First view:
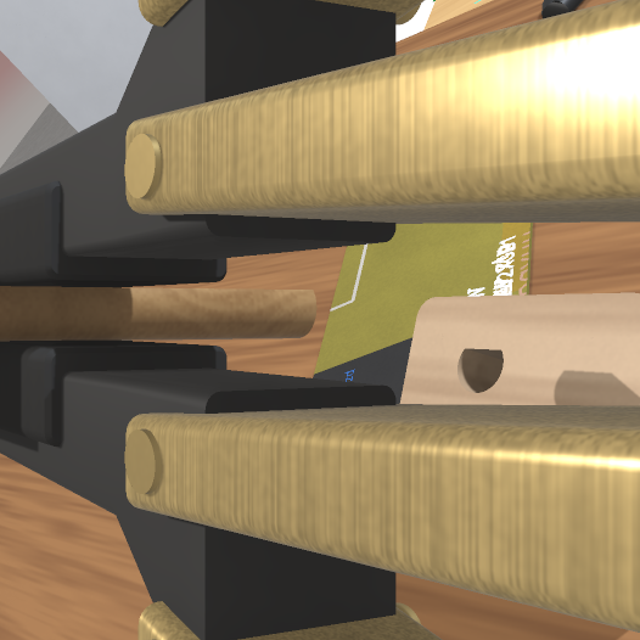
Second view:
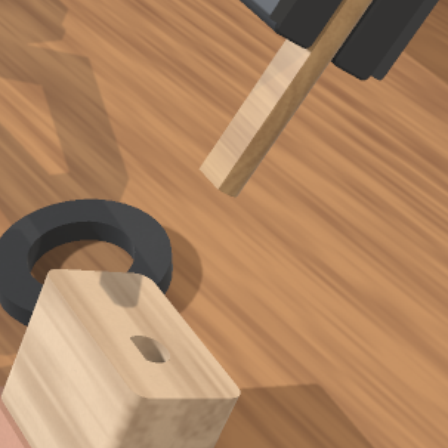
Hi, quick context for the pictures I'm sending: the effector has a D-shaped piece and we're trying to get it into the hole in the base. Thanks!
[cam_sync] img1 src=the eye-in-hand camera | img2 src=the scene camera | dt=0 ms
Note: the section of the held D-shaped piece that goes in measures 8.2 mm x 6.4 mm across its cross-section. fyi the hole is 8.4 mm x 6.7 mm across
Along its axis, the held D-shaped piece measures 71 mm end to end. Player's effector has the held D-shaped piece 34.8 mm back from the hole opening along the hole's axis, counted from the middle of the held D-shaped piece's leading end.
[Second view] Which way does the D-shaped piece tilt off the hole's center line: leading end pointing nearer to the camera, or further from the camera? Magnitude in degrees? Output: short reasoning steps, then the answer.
If it were straight, the D-shaped piece would be seen about 68° from end-on
It's seen about 78° from end-on
Its back end leans 78 - 68 = 10° further from the camera, so its leading end points nearer to the camera
So: 10 deg nearer
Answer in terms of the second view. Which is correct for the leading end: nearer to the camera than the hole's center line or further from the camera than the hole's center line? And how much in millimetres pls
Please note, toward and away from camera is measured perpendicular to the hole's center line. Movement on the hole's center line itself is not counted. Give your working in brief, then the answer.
The second view: leading end at [217, 183], hole at [148, 349]
The first view: leading end at [297, 307], hole at [479, 365]
Let g be the gap along the axis, d the offset away from the second view's camera, and s the offset to the right in the second view
s ≈ -0.7 mm
In the second view it looks 30.8 mm out along the axis: 0.88 g + 0.48 d = 30.8
In the first view it looks 23.5 mm out along the axis: 0.7 g - 0.62 d + 0.36 s = 23.5
Solving: g = 34.6 mm, d = 0.7 mm
So: 0.7 mm further
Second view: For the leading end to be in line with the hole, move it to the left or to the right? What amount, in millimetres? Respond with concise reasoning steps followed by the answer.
Leading end at [217, 183], hole at [148, 349]
Gap along the axis ≈ 34.8 mm
Pushed straight in, it lands at [146, 345]
Its miss has a component of 3.6 px to the left
Scale that way ≈ 5.42 px/mm
Offset = 3.6 / 5.42 = 0.7 mm
So: 0.7 mm right
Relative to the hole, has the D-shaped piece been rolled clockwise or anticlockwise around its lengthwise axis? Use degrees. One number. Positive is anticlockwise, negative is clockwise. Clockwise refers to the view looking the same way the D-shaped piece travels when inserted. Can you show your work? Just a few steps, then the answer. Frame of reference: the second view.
Across its leading end, its midline runs from [204, 177] to [230, 188]
Matched to the hole, that would run from [204, 177] to [230, 188]
So it's rolled about 0°
So: 0
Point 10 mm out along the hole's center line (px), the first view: [429, 349]
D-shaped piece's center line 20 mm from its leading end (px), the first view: [166, 307]
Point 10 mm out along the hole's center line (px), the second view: [168, 304]
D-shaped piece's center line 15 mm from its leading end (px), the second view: [267, 109]
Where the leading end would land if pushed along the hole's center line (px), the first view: [485, 365]
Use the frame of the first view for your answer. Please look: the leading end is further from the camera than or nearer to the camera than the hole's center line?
Nearer
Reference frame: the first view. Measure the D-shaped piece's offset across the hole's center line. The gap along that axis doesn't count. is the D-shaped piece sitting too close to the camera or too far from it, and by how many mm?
too close to the camera, 1.0 mm
